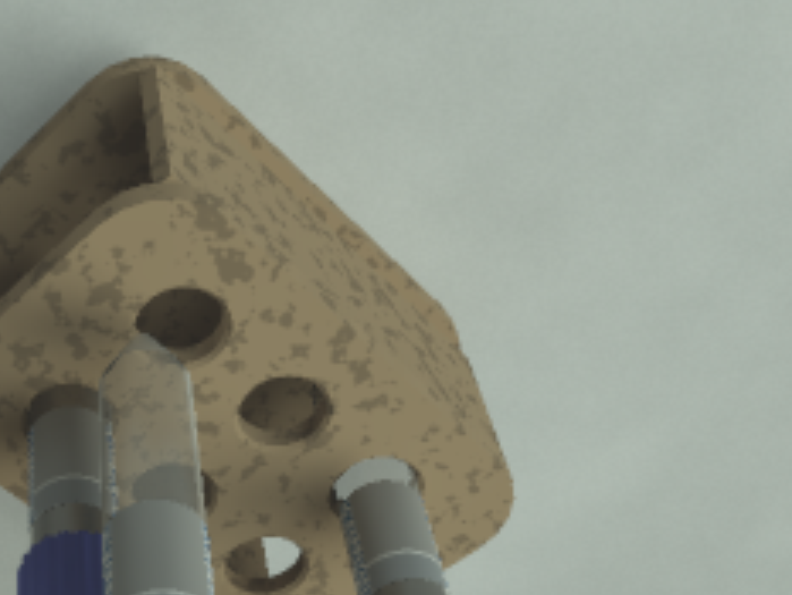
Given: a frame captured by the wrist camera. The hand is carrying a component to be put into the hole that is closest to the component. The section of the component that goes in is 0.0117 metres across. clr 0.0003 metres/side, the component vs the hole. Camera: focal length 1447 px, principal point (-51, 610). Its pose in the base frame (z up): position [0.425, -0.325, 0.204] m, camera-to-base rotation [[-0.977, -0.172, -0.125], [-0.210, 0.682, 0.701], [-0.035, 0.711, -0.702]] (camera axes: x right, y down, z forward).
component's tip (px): (142, 342)
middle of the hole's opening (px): (180, 329)
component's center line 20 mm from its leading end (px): (147, 433)
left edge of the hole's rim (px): (134, 336)
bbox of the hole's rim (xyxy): [134, 290, 226, 367]
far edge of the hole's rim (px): (184, 366)
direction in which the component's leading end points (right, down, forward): [0.06, -0.69, 0.72]
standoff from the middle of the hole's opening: 3.6 mm
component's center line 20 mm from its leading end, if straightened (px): (151, 438)
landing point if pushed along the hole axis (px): (140, 326)
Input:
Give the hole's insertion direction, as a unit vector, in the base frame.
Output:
[0.00, 0.00, -1.00]
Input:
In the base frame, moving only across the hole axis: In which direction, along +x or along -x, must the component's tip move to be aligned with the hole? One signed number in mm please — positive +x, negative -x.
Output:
-5.3
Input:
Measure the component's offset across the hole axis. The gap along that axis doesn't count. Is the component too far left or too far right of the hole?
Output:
left
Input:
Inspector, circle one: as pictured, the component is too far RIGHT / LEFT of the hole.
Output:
Left
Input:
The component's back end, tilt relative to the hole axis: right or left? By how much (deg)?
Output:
1° left
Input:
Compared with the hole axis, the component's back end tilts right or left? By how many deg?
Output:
1° left
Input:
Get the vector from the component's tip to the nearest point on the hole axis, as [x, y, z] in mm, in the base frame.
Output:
[-5.3, -0.8, 0.0]
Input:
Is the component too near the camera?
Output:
Yes
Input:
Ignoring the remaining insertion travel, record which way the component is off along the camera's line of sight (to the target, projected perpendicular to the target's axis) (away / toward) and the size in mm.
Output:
Toward, 1.4 mm
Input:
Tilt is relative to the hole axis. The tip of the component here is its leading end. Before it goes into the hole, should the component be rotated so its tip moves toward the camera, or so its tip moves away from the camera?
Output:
It should be rotated so its tip moves toward the camera.
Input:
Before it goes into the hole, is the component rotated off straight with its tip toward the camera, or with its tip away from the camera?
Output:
It's rotated with its tip away from the camera.
